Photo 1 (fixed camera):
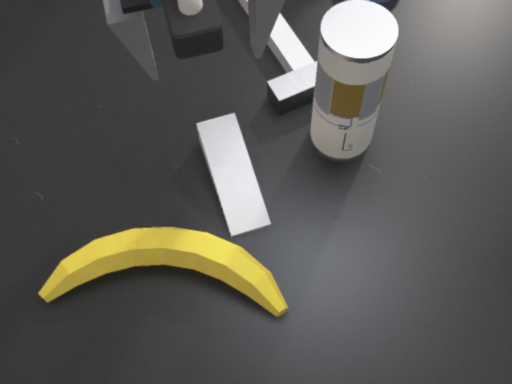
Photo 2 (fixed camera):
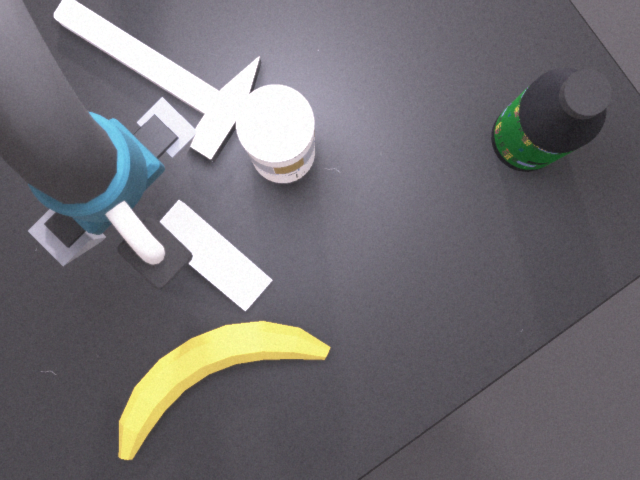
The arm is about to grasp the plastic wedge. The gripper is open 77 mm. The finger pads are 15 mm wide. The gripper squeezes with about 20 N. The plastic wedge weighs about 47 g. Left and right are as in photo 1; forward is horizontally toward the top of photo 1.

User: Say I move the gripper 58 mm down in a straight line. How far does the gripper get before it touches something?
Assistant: All the way
